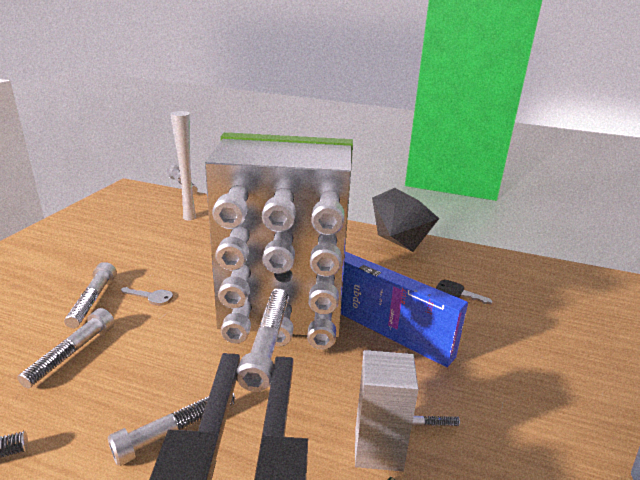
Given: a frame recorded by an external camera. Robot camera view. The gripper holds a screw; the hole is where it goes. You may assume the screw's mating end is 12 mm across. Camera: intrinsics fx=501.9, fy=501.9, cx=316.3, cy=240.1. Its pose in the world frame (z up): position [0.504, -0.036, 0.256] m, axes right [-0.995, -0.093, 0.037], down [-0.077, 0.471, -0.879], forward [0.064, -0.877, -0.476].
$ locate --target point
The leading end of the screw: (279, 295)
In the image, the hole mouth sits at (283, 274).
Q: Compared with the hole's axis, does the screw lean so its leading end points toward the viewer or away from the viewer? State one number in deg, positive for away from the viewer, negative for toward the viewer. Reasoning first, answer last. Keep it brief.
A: If it were straight, the screw would be seen about 35° from end-on
It's seen about 35° from end-on
Its tail end leans 35 - 35 = 0°
Answer: 0

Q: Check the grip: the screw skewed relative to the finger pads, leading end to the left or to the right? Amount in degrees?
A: Right, 4°

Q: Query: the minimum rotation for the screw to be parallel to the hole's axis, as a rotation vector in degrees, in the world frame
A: [-1, 0, 3]

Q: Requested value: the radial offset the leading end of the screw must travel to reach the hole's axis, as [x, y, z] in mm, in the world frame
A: [0.2, 0.0, 2.8]

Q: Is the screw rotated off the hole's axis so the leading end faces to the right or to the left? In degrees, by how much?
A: Right, 3°

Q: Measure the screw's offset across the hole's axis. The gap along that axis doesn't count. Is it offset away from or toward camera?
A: Away

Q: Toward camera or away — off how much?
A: 2.7 mm away from the camera.

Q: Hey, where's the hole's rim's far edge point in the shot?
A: (281, 282)

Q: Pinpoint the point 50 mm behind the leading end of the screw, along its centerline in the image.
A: (263, 346)

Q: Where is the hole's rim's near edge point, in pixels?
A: (285, 267)

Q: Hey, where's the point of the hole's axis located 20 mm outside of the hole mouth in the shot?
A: (279, 291)

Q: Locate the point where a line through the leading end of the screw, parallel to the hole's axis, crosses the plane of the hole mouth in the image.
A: (283, 278)
